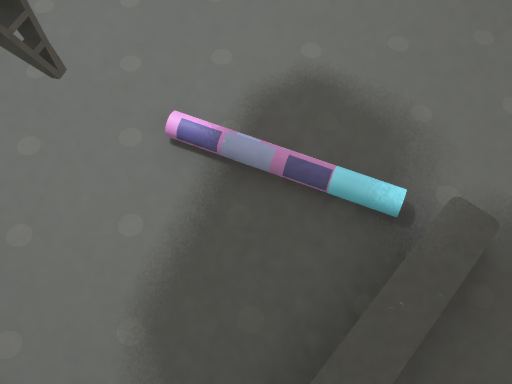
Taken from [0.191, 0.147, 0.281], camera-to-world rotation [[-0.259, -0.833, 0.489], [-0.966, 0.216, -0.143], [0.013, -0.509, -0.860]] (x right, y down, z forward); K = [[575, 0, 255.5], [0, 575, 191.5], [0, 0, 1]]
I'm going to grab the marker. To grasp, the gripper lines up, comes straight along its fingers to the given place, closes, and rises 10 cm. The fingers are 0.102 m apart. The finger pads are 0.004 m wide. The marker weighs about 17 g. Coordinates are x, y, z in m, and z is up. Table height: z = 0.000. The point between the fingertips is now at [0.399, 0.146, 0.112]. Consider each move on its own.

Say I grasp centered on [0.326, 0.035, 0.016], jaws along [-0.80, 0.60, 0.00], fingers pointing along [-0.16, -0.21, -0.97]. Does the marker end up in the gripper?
No

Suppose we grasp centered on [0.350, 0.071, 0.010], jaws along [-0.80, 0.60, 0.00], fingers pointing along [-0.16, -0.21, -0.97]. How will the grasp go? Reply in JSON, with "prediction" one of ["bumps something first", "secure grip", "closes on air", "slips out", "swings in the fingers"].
{"prediction": "secure grip"}

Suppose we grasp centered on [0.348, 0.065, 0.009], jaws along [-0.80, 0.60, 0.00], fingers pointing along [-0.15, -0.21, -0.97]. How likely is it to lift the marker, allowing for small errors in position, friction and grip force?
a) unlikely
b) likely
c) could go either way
b

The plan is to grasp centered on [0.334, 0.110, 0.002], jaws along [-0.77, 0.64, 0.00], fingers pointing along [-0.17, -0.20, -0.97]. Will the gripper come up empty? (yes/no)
no

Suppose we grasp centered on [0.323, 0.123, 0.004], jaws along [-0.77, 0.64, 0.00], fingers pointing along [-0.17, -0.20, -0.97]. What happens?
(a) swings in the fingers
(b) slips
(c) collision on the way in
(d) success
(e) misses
c

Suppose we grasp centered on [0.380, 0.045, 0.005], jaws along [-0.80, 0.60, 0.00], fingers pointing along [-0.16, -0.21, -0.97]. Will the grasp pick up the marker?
Yes.

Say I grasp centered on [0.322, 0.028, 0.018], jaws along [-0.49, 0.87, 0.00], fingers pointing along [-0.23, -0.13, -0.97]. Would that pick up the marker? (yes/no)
no
